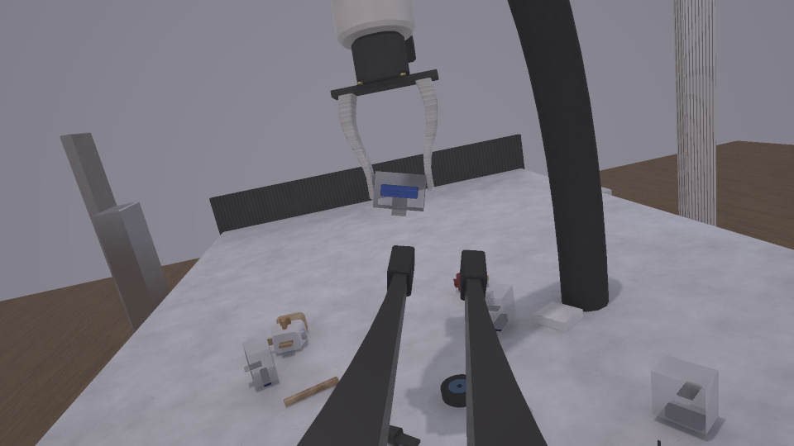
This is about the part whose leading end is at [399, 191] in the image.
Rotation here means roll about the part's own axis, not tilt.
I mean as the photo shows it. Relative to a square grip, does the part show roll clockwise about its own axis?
yes

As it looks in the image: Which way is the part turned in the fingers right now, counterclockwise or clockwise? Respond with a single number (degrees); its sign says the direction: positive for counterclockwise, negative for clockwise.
-14

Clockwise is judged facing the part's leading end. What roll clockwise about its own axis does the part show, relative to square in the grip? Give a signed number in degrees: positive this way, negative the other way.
14
